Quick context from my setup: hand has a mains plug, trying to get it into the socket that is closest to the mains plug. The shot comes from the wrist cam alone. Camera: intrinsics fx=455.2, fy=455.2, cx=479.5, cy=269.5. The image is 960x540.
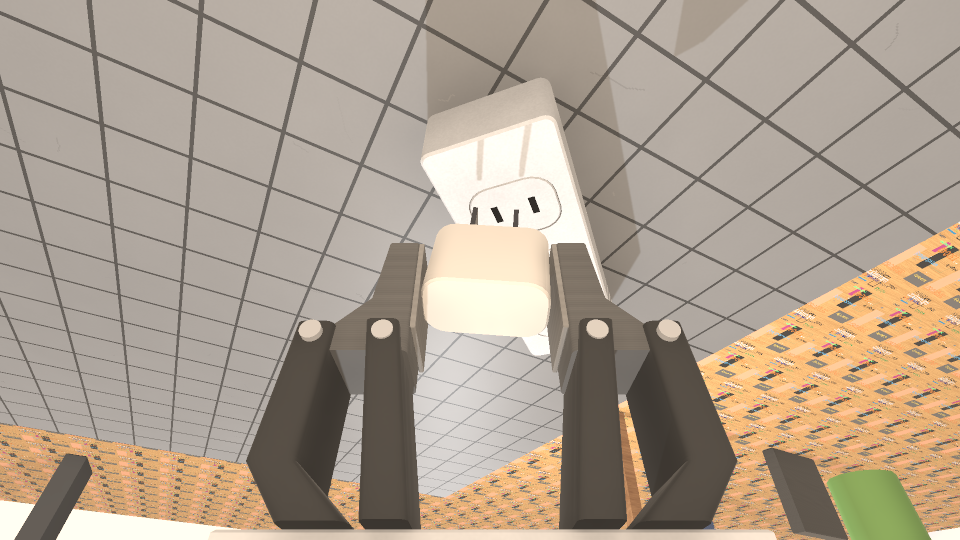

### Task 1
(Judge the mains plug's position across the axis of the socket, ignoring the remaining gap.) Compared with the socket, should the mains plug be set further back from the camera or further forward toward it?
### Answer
Further back
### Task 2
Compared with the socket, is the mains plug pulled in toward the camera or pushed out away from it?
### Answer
Pulled in
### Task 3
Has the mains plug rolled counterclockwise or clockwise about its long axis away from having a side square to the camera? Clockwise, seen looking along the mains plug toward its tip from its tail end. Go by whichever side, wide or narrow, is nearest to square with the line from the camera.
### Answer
counterclockwise
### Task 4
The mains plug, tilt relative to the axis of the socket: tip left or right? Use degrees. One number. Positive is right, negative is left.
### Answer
3
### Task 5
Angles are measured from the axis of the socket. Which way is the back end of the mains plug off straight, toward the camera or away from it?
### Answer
Toward the camera, by 10°.
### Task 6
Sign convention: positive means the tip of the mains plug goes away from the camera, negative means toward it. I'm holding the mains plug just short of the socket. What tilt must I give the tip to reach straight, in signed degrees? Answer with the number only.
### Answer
-10
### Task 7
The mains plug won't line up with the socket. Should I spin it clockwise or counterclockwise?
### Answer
Spin it 21° counterclockwise.
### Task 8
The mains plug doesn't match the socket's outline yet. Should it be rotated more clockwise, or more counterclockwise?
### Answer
It should be rotated more counterclockwise.
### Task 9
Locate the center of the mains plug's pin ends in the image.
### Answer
(495, 216)
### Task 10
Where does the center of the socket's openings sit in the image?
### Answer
(515, 210)
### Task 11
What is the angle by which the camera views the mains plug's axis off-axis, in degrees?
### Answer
33
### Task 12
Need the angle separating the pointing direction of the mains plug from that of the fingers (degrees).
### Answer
11
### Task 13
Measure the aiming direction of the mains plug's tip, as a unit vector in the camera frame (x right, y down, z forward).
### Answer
[0.09, -0.63, 0.77]
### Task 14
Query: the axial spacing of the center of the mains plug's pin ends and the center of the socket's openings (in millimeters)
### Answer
6.6
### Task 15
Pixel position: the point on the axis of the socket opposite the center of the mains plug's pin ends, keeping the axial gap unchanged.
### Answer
(516, 223)
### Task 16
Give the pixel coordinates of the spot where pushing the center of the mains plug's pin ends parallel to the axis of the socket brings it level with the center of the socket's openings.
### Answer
(495, 202)
